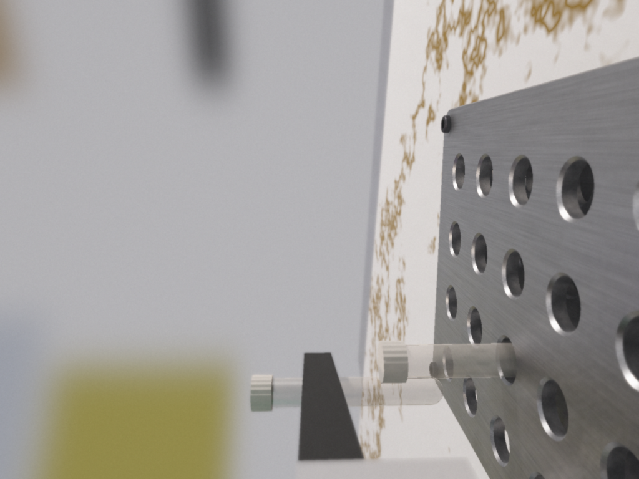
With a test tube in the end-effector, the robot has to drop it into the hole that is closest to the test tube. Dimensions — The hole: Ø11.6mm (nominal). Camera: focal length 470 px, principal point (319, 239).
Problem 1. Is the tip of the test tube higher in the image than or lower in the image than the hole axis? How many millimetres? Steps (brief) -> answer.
Tip at (442, 390), hole at (469, 395)
Gap along the axis ≈ 9.9 mm
Pushed straight in, it lands at (473, 389)
Its miss has a component of 6.2 px up in the image
Scale that way ≈ 3.34 px/mm
Offset = 6.2 / 3.34 = 1.9 mm
=> higher, 1.9 mm
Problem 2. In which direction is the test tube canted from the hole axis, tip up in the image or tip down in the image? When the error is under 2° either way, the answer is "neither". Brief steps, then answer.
Tip at (442, 390)
50 mm back along its center line: (282, 392)
If it were straight, that would be at (282, 392)
The difference has a component of 0.0 px up in the image
At about 3.4 px/mm, that's 0.0 / 3.4 = 0.0 mm
Its tail end leans asin(0.0 / 50) = 0° that way
=> neither
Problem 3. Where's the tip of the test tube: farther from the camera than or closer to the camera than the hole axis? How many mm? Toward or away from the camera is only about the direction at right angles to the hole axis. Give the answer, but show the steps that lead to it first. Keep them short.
Tip at (442, 390), hole at (469, 395)
Gap along the axis ≈ 9.9 mm
Pushed straight in, it lands at (473, 389)
Its miss has a component of 5.0 px closer to the camera
Scale that way ≈ 1.06 px/mm
Offset = 5.0 / 1.06 = 4.7 mm
=> closer, 4.7 mm
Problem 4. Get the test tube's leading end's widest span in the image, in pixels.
13 px
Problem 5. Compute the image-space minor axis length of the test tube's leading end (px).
3 px
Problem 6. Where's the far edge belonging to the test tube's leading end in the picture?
(440, 390)
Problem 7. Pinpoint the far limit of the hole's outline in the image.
(463, 395)
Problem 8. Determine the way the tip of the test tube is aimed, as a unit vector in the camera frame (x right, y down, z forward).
[1.00, -0.01, 0.03]
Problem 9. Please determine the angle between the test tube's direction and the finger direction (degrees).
90°
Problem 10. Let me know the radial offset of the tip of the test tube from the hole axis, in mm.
5.0 mm
